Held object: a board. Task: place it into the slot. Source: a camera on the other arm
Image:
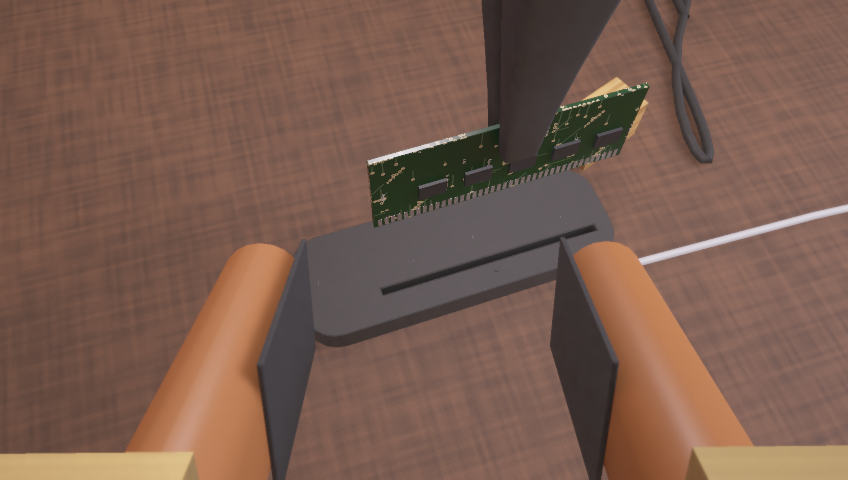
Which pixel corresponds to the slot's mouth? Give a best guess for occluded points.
(491, 258)
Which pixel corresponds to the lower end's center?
(500, 188)
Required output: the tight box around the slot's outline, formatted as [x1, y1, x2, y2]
[383, 224, 594, 294]
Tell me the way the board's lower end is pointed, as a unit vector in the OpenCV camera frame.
[-0.02, 0.49, 0.87]
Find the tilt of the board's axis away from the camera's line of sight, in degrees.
34 degrees
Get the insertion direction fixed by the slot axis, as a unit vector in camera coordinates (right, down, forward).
[-0.02, 0.49, 0.87]
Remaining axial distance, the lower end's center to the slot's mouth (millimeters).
41.0 mm
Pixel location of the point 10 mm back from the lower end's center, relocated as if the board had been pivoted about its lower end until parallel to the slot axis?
(503, 169)
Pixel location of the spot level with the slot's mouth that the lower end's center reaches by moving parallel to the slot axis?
(487, 250)
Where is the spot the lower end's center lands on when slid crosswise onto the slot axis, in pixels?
(505, 197)
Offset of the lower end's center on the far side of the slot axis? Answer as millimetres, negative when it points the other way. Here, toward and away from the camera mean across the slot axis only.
+2.8
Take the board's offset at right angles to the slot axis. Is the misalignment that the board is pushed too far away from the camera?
Yes
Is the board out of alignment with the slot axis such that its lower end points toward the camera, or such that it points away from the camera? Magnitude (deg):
0 degrees
